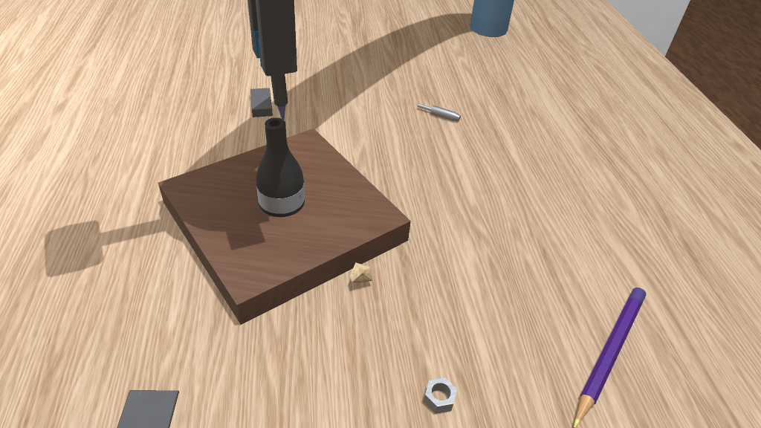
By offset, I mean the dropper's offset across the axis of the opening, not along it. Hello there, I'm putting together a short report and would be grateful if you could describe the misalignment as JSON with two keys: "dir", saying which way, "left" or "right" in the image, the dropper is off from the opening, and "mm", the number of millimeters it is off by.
{"dir": "right", "mm": 6.3}
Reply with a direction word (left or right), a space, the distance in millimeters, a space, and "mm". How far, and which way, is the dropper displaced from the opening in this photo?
right 6.3 mm
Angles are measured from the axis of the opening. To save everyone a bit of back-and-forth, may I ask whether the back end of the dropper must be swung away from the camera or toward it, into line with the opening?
Away
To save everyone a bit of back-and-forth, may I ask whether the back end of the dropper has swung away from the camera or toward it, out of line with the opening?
Toward
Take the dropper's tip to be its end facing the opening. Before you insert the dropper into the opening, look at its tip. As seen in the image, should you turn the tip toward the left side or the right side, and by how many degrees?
The left side, 2 degrees
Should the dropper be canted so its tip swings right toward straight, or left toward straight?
Left
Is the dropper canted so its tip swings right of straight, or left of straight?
Right
